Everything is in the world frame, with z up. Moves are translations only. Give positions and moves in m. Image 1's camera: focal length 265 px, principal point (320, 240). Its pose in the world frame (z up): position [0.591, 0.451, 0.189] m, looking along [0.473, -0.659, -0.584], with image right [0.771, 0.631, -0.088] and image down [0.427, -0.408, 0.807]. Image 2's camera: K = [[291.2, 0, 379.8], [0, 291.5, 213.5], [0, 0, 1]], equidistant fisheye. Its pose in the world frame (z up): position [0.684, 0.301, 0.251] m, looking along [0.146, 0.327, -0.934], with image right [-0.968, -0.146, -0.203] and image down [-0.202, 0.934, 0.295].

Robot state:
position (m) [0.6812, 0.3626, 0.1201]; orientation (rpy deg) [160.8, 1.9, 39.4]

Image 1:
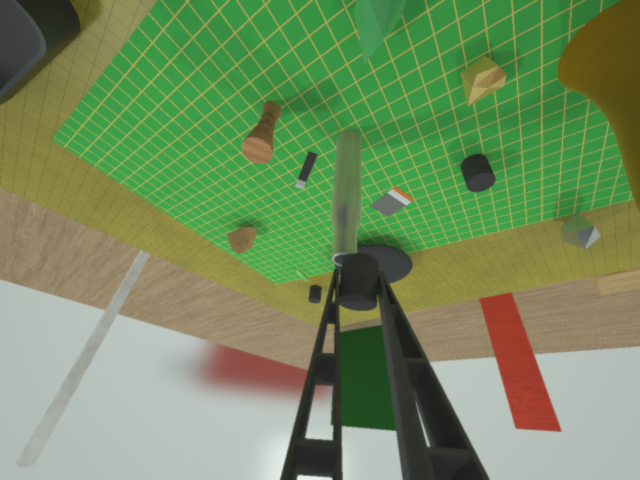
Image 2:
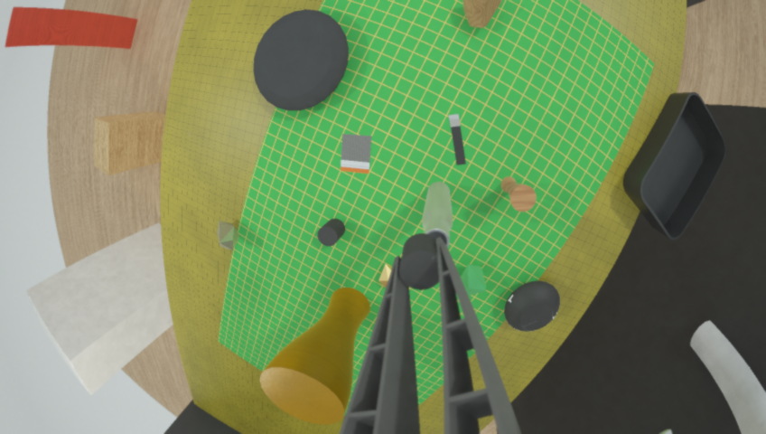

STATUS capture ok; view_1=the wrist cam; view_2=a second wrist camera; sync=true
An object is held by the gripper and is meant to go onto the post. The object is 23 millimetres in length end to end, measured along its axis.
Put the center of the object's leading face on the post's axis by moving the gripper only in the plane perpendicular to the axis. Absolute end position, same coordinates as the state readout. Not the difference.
[0.6749, 0.3565, 0.1201]
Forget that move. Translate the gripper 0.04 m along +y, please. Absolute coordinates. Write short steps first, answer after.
Now at [0.6812, 0.3626, 0.1201]
Move by [0.0000, 0.0400, 0.0000]
x: 0.6812 + 0.0000 = 0.6812
y: 0.3626 + 0.0400 = 0.4026
z: 0.1201 + 0.0000 = 0.1201
Answer: [0.6812, 0.4026, 0.1201]
